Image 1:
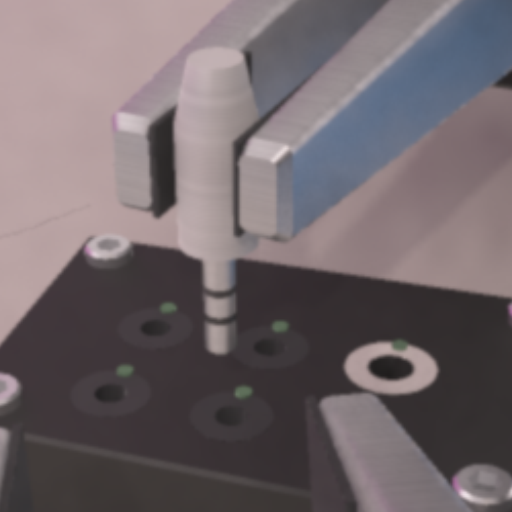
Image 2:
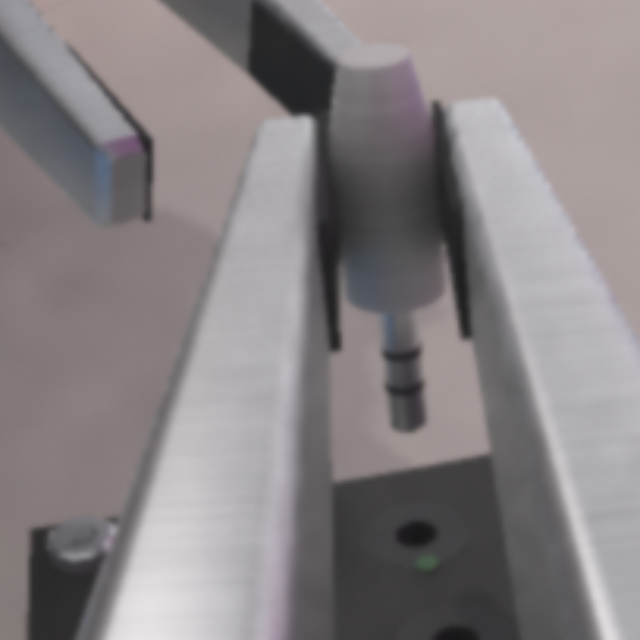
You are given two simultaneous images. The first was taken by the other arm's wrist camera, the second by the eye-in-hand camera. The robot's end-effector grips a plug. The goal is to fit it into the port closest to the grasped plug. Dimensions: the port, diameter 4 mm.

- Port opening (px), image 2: (416, 534)
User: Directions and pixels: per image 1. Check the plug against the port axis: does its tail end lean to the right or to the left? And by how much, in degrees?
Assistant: 0.0°
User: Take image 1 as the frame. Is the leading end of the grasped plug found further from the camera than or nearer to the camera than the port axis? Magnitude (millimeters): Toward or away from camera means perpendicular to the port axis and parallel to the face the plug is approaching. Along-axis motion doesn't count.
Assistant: 1.7 mm nearer
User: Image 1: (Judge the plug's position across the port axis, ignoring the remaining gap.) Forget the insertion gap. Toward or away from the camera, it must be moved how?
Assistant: Away from the camera
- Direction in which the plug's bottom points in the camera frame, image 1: [0.06, 0.83, 0.55]
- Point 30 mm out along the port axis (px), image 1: (227, 189)
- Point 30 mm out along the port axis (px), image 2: (390, 244)
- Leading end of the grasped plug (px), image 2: (408, 426)
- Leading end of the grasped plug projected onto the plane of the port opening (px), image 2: (416, 521)
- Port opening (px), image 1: (231, 416)
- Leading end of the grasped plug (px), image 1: (220, 348)
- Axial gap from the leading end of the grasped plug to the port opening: 10.8 mm
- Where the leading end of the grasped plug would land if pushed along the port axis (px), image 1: (222, 424)
